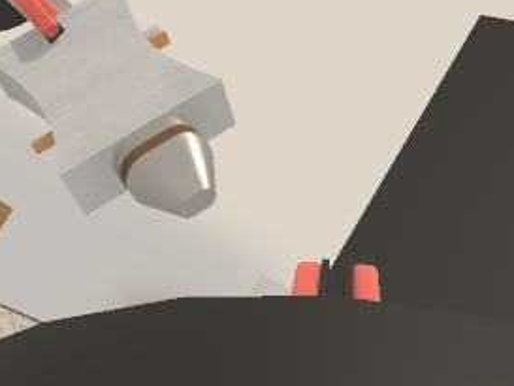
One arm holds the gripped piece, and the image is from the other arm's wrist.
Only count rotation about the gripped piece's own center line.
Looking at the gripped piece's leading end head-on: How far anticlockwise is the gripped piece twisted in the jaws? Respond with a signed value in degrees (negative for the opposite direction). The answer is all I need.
-17

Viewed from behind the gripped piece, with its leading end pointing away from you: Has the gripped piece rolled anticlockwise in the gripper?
Yes
